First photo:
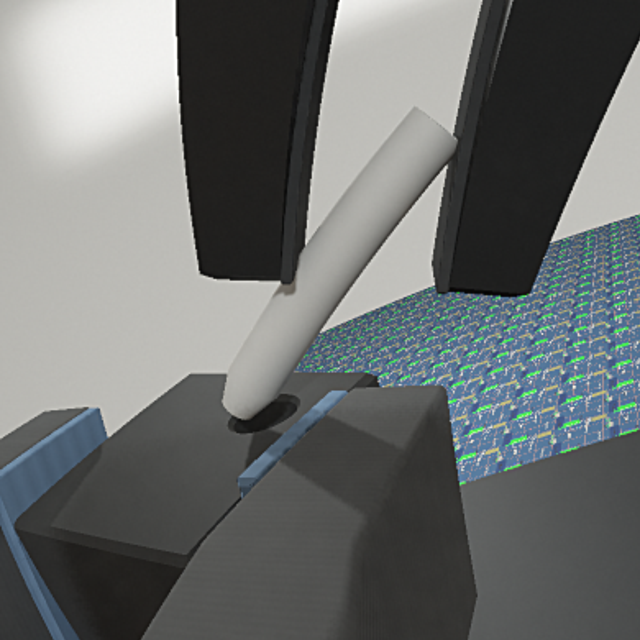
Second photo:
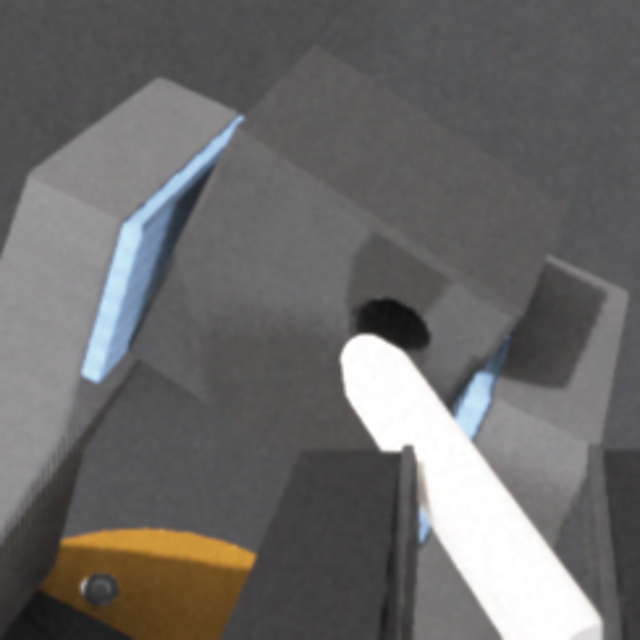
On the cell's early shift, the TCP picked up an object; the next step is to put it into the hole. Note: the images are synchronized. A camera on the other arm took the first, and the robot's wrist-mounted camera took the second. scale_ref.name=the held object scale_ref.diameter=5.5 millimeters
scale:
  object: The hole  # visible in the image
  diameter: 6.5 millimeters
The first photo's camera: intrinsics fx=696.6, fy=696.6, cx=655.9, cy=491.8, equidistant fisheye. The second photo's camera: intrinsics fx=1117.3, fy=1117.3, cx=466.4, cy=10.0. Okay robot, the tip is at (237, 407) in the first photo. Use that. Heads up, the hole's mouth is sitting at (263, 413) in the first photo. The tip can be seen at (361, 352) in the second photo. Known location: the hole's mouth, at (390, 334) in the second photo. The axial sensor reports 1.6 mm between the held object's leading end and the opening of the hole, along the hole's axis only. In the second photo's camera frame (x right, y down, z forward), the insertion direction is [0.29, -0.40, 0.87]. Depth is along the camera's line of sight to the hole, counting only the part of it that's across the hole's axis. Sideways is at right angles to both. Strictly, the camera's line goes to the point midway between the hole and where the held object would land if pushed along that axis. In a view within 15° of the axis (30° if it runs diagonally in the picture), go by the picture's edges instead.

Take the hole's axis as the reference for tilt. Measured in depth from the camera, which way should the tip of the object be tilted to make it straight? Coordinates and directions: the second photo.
Toward the camera
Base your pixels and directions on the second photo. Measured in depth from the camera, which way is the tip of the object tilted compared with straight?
Away from the camera
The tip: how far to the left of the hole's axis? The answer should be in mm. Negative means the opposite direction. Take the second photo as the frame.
1.4
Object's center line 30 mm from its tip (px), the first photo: (433, 131)
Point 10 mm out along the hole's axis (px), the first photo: (235, 313)
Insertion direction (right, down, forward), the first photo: [0.02, 0.82, 0.58]
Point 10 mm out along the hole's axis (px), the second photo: (343, 422)
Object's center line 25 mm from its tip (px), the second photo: (524, 588)
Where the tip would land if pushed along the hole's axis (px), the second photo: (368, 339)
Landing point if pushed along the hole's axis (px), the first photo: (242, 422)
